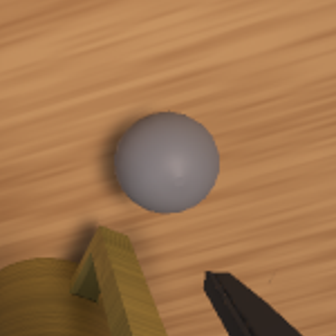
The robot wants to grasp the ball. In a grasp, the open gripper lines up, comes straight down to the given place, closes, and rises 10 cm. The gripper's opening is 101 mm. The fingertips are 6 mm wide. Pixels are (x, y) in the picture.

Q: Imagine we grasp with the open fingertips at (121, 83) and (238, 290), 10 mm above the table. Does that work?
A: Yes
